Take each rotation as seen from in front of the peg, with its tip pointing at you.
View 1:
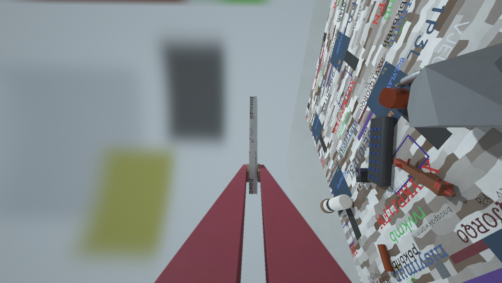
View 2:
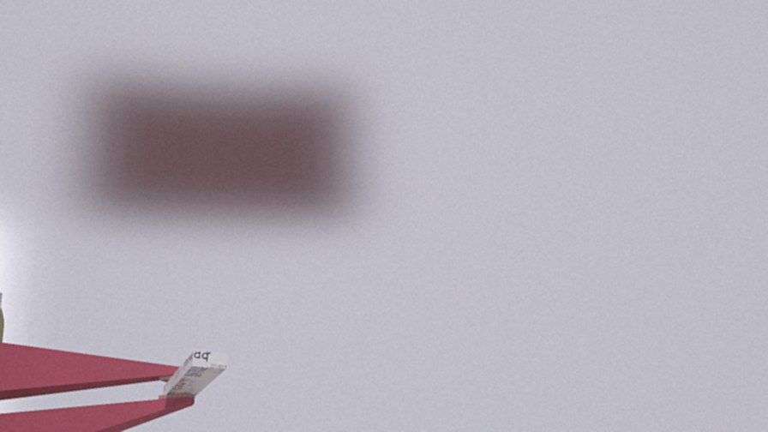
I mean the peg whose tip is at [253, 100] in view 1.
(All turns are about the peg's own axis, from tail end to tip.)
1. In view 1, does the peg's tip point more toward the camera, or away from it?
Away
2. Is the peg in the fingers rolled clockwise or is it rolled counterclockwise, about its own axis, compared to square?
Clockwise
